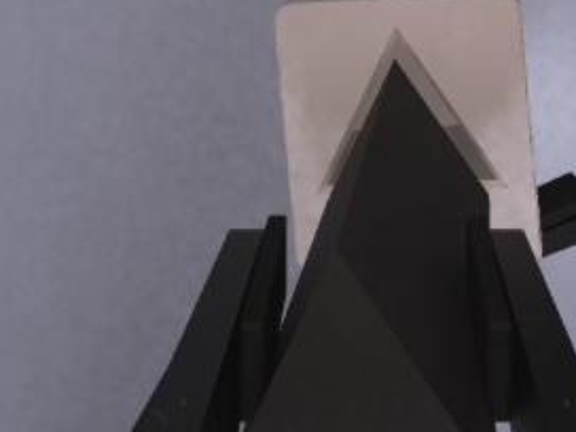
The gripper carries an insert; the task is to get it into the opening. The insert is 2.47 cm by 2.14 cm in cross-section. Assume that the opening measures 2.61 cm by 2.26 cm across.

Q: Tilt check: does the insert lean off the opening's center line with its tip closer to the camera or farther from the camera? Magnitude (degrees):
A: 0 deg

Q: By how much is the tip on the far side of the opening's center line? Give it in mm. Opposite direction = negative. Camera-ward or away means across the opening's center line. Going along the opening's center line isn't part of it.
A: 2.3

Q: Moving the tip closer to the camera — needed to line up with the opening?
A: yes

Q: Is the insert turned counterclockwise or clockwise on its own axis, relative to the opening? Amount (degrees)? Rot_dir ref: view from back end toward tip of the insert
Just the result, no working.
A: 0 deg

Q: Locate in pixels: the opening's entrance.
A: [405, 136]

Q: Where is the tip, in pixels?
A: [403, 151]

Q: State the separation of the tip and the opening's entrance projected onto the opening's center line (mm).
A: 0.2

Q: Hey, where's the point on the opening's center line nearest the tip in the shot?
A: [405, 136]

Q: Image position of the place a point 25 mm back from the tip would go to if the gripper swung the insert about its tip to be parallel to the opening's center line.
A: [383, 244]

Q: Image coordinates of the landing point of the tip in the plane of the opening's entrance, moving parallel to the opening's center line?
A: [403, 150]
